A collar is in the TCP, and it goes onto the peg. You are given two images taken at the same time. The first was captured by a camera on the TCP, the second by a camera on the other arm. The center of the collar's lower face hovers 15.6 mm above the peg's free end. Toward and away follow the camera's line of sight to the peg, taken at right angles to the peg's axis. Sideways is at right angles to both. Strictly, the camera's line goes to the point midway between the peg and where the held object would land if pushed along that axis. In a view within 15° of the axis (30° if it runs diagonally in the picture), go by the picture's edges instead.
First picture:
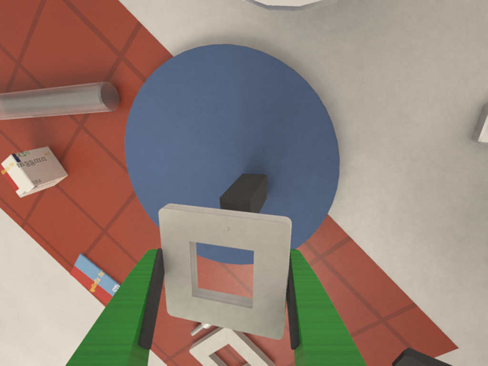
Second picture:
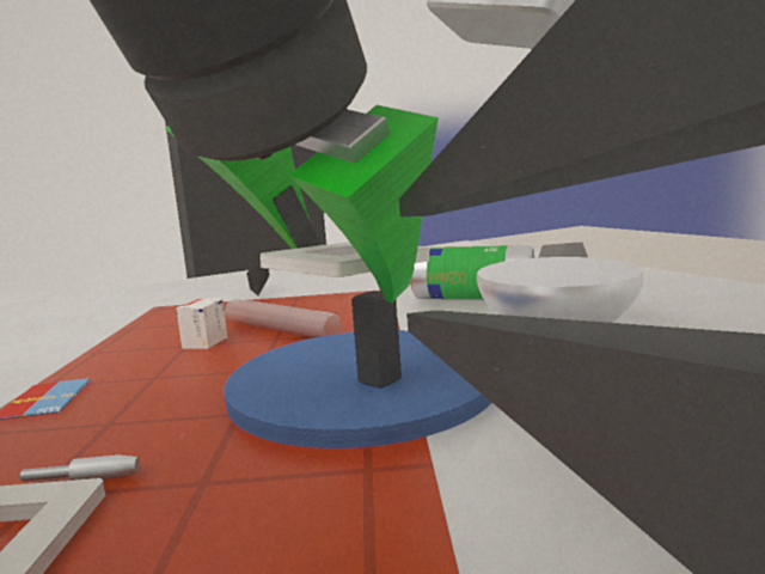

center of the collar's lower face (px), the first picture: (225, 266)
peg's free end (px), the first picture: (234, 214)
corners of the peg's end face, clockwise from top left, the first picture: (221, 202), (246, 204), (246, 227), (223, 225)
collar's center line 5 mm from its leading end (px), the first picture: (221, 274)
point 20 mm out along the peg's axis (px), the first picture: (218, 237)
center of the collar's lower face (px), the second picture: (345, 264)
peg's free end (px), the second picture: (373, 293)
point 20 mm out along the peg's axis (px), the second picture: (370, 247)
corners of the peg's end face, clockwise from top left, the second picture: (355, 295), (373, 290), (391, 292), (373, 297)
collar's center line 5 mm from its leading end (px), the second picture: (344, 251)
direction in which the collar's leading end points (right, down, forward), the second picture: [0.04, 0.98, 0.18]
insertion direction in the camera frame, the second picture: [0.07, 0.98, 0.20]
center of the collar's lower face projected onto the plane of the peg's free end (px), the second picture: (348, 301)
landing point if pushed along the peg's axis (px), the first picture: (237, 246)

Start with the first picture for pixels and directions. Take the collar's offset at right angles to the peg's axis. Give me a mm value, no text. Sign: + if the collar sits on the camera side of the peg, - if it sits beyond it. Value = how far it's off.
-13.1

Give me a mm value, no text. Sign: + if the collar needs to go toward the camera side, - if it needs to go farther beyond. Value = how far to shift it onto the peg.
13.1

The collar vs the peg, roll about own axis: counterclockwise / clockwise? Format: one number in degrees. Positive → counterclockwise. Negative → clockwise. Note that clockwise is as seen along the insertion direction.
-2

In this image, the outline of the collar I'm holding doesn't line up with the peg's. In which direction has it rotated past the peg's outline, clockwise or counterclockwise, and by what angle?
Clockwise, 2°.

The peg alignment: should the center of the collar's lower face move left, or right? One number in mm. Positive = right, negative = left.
-8.3

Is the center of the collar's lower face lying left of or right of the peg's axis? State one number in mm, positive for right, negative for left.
8.3

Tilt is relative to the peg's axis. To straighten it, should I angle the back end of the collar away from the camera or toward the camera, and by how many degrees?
Away from the camera, 2 degrees
